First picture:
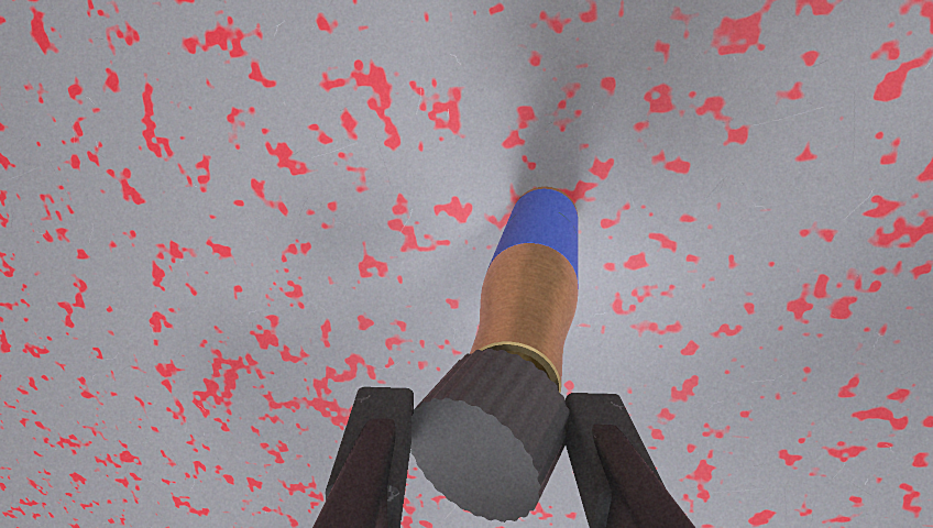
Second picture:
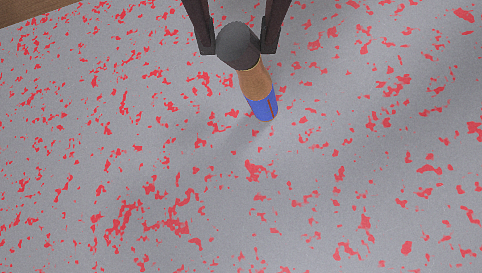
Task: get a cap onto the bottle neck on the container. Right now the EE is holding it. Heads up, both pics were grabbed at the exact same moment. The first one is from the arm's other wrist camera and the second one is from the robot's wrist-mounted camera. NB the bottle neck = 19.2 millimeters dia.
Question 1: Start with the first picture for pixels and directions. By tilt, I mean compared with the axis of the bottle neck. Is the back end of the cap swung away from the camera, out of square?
Yes
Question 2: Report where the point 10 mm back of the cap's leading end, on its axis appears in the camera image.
[482, 442]
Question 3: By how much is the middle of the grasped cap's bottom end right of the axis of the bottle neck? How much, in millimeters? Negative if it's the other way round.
+0.1
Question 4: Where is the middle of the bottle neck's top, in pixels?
[510, 385]
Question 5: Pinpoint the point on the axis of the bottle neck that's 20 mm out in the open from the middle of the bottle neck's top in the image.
[495, 462]
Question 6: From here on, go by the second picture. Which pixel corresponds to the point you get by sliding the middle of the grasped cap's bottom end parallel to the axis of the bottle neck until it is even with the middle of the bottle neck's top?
[245, 57]
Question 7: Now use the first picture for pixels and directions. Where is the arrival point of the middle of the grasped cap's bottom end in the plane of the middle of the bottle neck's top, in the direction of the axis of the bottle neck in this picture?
[511, 385]
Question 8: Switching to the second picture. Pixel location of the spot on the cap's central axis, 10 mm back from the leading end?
[235, 44]
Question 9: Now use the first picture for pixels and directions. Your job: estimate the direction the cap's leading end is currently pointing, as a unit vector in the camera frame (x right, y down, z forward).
[0.48, -0.39, 0.79]
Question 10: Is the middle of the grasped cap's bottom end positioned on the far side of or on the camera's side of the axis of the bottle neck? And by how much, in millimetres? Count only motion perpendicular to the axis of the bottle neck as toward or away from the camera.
0.0 mm
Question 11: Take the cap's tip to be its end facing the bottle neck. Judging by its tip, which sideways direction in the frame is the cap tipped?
Right
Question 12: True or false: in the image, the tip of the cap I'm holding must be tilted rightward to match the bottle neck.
False
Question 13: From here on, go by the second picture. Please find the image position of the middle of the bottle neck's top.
[245, 57]
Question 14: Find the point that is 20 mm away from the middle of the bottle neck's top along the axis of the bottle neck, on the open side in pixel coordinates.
[238, 38]
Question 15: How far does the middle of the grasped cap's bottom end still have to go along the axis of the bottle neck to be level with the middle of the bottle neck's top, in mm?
6.2 mm
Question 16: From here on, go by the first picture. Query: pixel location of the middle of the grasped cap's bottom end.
[507, 406]
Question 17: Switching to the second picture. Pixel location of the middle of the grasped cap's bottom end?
[243, 51]
